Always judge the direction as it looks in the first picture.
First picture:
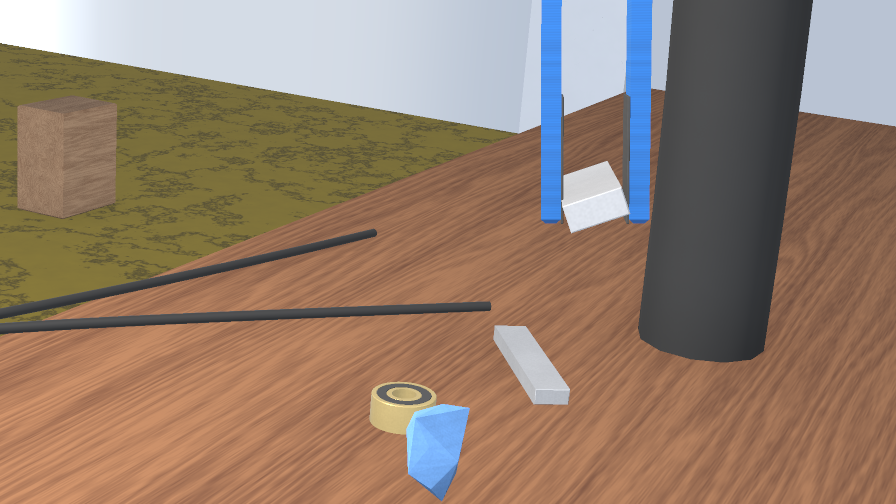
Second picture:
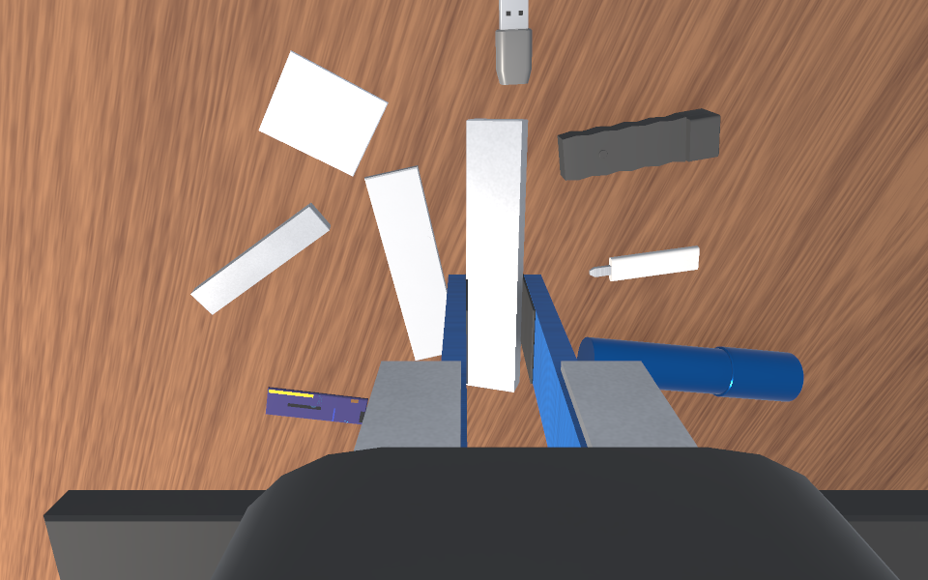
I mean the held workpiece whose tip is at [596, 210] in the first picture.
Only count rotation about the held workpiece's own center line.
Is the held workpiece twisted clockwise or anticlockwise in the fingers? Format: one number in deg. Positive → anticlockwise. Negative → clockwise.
+19
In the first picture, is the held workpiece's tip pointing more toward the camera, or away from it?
toward
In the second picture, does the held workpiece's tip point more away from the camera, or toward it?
away
